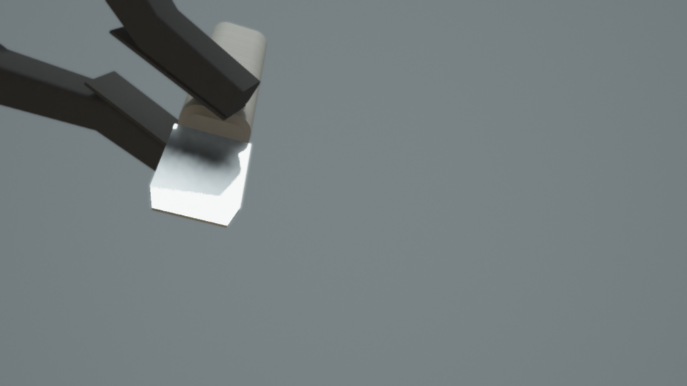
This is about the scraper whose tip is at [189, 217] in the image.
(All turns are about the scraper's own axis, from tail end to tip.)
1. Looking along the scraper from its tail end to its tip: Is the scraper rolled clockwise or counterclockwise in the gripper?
clockwise
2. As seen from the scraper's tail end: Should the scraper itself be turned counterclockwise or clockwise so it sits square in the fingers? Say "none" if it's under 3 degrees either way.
counterclockwise
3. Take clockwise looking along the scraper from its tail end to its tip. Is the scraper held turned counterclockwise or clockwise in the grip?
clockwise
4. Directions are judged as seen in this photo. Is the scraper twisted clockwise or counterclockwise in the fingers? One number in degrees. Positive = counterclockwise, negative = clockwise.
15
